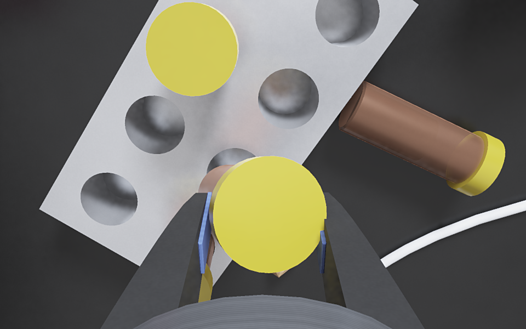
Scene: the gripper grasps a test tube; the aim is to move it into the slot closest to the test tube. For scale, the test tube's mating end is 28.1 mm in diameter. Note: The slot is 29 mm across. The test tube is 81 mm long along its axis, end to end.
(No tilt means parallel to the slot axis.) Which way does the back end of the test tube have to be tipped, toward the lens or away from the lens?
Away from the lens

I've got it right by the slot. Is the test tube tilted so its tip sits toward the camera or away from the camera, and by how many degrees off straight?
Tip away from the camera, 19°
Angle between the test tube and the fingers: 30°
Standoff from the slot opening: 22.0 mm
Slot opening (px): [235, 176]
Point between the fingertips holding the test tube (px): [262, 205]
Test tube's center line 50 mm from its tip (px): [250, 205]
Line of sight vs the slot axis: 19°

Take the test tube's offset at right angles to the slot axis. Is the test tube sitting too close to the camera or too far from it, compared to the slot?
Too far

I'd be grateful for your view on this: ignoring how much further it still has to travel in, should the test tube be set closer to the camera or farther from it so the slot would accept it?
closer

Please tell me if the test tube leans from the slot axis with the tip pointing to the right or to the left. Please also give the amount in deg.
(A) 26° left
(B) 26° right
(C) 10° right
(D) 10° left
D

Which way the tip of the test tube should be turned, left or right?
It should be turned to the right.
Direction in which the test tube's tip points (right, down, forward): [-0.22, 0.00, 0.98]
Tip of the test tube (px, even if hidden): [228, 195]
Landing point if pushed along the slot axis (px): [231, 179]
